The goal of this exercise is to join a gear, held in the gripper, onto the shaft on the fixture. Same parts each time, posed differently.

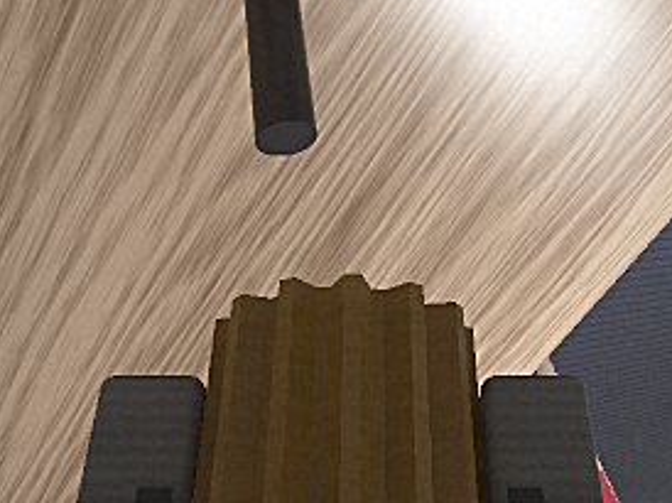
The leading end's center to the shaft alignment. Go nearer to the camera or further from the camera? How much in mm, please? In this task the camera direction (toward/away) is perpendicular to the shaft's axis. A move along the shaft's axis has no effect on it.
nearer, 11.8 mm

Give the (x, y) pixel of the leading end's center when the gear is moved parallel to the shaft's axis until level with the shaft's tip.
[324, 185]

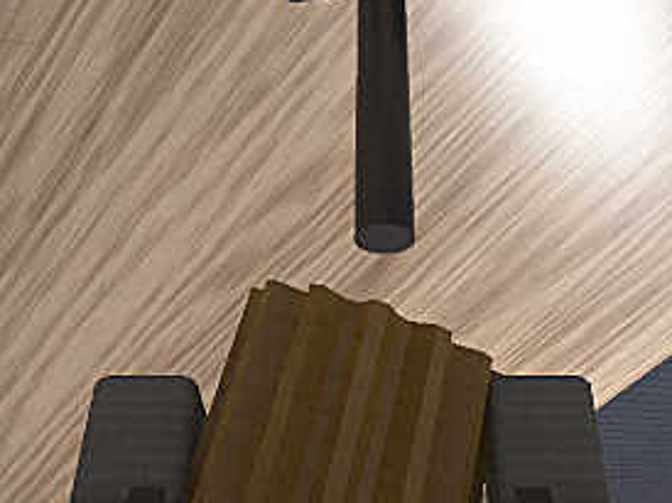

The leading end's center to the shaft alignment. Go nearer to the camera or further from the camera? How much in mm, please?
nearer, 0.2 mm

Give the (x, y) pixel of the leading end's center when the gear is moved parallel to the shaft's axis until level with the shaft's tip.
[372, 240]

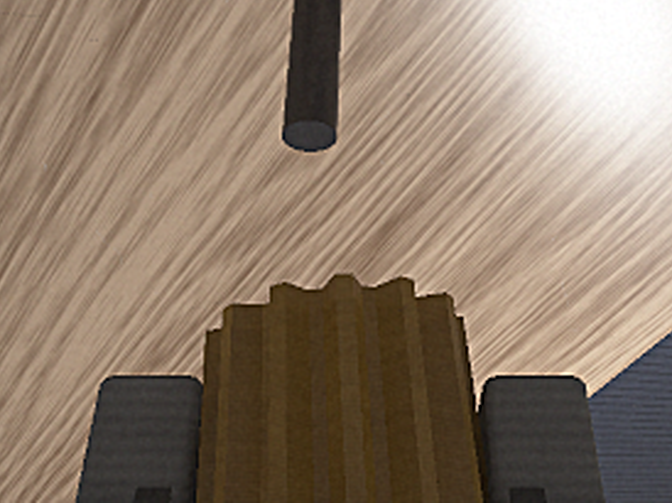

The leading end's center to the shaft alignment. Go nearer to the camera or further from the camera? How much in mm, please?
nearer, 0.2 mm

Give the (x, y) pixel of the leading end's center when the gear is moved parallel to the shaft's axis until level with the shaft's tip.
[341, 138]

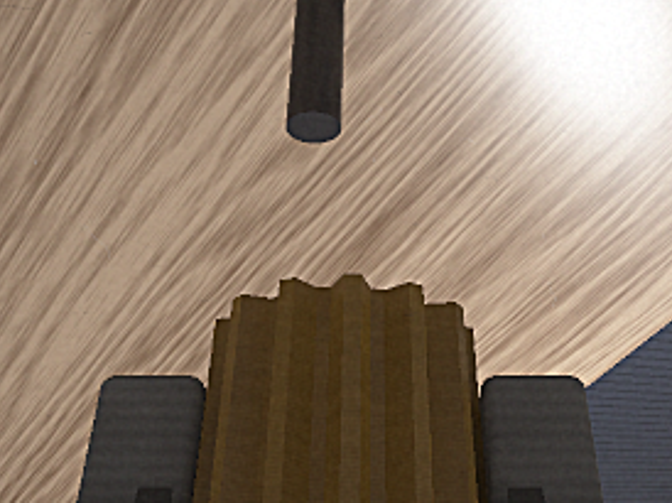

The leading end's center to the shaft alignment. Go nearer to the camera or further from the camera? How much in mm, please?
nearer, 1.5 mm

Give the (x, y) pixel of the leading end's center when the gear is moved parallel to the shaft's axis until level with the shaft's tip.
[348, 135]

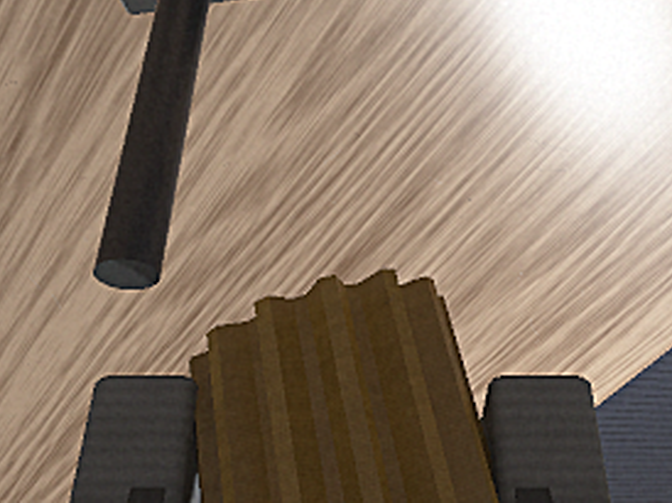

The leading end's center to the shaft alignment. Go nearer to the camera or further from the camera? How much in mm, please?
nearer, 2.6 mm

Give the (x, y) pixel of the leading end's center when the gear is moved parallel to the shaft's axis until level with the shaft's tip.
[321, 298]

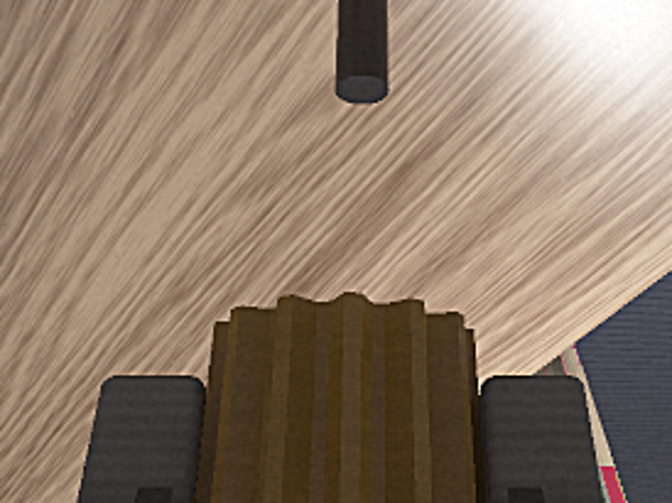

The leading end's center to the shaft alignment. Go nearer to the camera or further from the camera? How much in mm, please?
nearer, 0.7 mm

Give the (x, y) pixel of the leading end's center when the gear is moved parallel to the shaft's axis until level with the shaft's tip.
[349, 93]

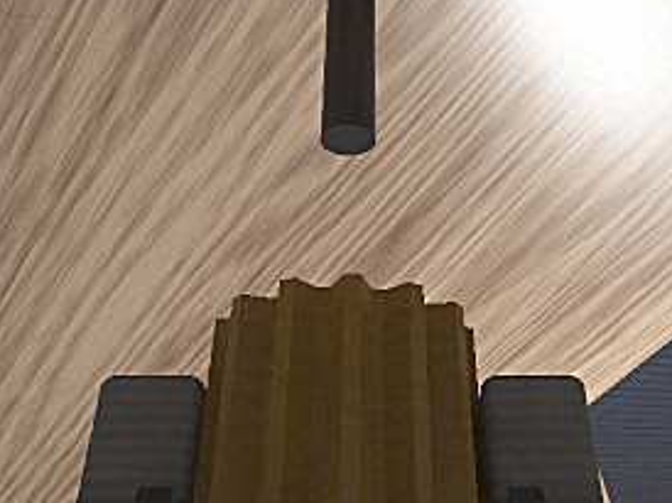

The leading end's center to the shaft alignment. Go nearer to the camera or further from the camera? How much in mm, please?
0.0 mm

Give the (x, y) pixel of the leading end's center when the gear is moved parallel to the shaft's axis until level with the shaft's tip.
[348, 140]

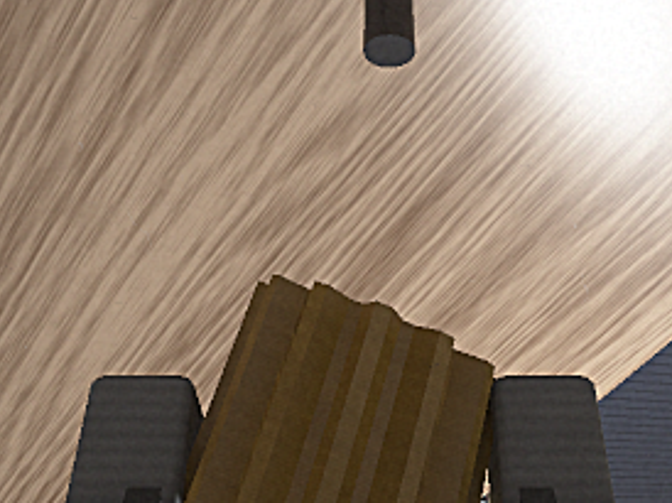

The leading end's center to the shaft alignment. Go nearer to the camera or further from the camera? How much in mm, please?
nearer, 2.3 mm

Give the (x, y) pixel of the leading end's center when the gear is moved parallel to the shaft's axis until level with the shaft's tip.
[375, 62]
